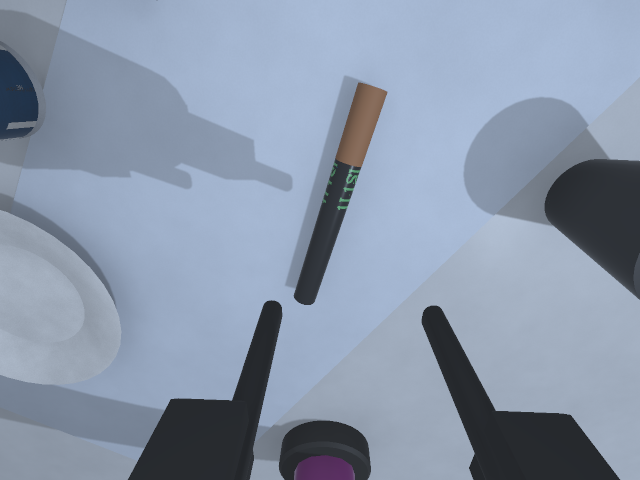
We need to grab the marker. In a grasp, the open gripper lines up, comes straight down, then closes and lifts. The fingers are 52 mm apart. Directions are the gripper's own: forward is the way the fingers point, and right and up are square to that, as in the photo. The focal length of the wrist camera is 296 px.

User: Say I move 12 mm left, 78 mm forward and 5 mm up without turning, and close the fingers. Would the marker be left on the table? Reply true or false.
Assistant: true

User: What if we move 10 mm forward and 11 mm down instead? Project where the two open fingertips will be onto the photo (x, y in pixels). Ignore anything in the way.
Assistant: (287, 315) and (410, 319)

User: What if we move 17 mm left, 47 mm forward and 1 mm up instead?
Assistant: (263, 249) and (363, 252)

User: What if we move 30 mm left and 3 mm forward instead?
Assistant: (207, 303) and (342, 308)

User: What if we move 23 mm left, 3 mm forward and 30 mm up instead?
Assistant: (213, 233) and (363, 236)
